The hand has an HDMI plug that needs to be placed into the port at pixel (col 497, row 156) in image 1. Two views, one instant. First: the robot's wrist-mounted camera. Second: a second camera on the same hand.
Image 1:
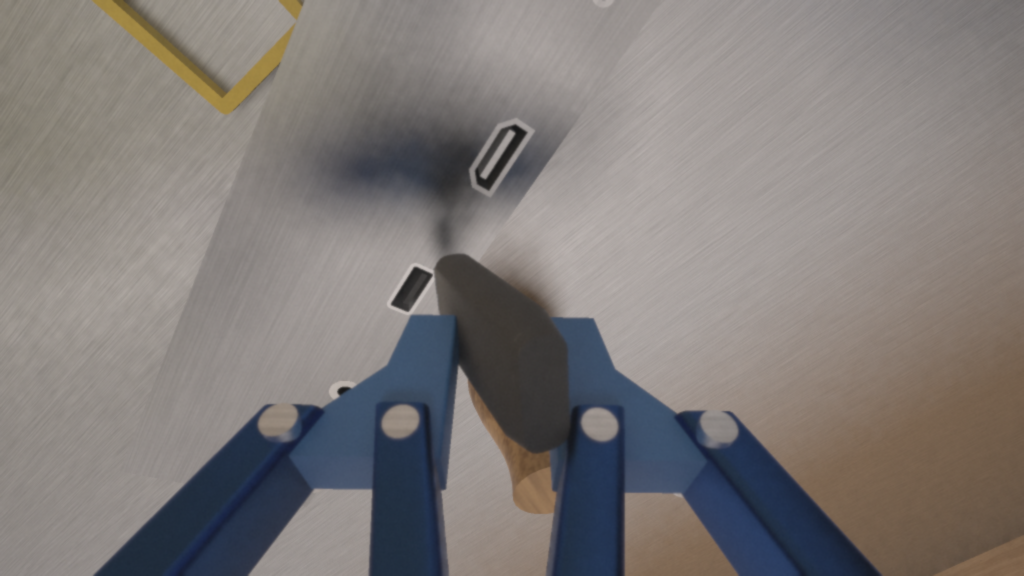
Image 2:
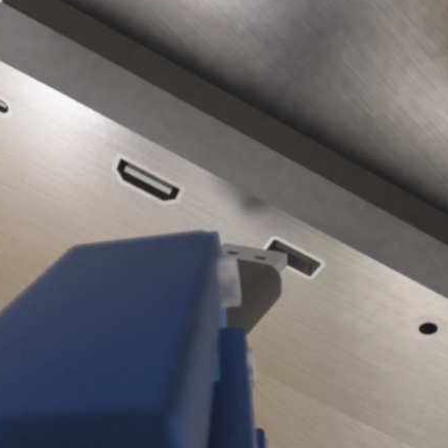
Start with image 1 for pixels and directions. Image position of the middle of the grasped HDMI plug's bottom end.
(446, 289)
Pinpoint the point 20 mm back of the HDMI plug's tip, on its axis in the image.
(475, 320)
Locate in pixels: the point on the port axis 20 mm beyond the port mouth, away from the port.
(513, 194)
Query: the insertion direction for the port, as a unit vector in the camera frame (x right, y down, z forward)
[-0.16, -0.56, 0.82]
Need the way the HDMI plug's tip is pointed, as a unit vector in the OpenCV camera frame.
[-0.38, -0.27, 0.89]
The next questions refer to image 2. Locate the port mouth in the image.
(146, 182)
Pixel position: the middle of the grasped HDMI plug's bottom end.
(255, 257)
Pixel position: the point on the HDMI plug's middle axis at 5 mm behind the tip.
(244, 267)
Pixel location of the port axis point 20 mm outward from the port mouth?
(113, 233)
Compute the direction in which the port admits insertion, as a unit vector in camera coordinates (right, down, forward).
[0.21, -0.60, 0.77]
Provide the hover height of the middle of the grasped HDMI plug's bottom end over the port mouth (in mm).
10.3
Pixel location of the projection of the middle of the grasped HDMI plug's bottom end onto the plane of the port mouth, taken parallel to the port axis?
(262, 229)
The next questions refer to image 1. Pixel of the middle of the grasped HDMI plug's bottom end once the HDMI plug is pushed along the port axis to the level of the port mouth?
(444, 264)
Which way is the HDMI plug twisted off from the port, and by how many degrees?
Counterclockwise, 34°
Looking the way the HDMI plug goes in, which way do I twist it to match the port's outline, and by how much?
Clockwise, 34°
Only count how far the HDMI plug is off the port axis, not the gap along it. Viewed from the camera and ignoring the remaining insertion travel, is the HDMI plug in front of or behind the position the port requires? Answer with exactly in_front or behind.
behind
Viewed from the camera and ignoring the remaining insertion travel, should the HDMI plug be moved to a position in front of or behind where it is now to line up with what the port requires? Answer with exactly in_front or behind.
in_front
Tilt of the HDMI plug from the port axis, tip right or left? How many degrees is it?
15° left
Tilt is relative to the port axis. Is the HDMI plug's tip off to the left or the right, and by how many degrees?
The left, 15°
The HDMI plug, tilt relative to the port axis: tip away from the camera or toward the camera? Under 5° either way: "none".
Away
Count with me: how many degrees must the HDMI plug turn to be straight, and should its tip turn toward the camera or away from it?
15 degrees, toward the camera.
